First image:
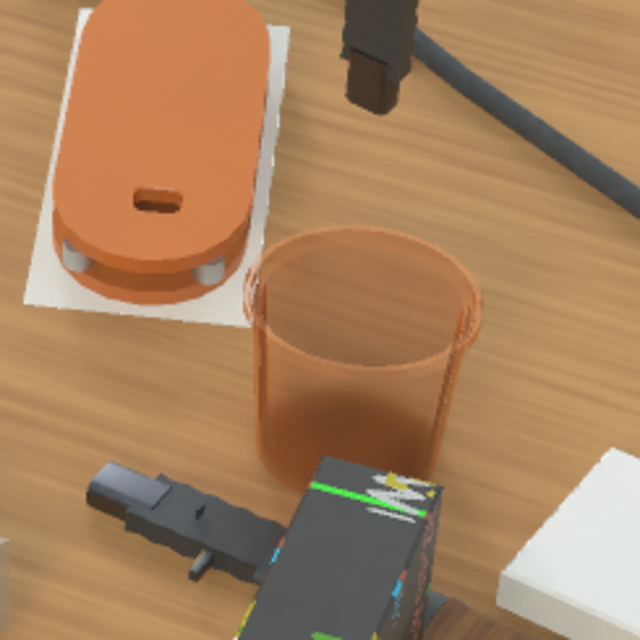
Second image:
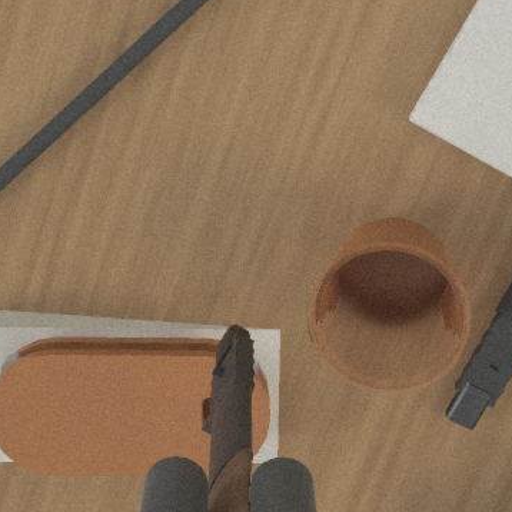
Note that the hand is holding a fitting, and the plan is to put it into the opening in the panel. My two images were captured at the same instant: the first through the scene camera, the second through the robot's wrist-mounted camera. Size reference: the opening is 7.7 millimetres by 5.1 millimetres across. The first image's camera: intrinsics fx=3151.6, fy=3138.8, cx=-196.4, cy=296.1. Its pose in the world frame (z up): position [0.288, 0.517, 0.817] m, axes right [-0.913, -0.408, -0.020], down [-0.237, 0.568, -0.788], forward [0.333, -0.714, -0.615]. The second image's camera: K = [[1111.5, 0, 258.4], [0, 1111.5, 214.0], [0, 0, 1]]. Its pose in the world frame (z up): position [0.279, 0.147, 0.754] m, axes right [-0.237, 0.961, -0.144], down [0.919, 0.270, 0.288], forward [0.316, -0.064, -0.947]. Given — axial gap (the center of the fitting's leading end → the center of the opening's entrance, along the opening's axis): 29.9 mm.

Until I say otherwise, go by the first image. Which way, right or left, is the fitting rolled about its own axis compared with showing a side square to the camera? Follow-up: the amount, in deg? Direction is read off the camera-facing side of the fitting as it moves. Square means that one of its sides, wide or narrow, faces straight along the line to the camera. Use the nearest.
left, 28°
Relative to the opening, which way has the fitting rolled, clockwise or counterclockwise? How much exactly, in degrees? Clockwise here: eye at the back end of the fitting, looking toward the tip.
clockwise, 29°
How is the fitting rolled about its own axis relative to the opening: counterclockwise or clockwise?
clockwise
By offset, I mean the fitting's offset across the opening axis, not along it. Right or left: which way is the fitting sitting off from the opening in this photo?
right
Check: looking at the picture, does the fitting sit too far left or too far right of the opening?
Too far right
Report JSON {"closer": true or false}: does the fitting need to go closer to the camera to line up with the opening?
{"closer": false}
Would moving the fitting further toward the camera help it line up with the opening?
No
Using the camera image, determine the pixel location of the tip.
[371, 100]
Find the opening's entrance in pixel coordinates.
[157, 199]
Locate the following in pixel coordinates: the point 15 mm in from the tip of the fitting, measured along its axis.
[379, 24]
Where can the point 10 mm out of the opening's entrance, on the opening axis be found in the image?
[159, 153]
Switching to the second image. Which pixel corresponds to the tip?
[233, 341]
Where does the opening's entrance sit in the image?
[213, 413]
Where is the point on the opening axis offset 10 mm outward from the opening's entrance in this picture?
[211, 433]
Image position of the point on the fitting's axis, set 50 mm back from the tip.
[229, 470]
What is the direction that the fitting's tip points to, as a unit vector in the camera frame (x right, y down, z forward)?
[-0.01, -0.29, 0.96]
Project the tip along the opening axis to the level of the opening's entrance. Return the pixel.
[234, 288]
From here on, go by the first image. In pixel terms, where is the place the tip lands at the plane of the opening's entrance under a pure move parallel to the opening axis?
[355, 240]
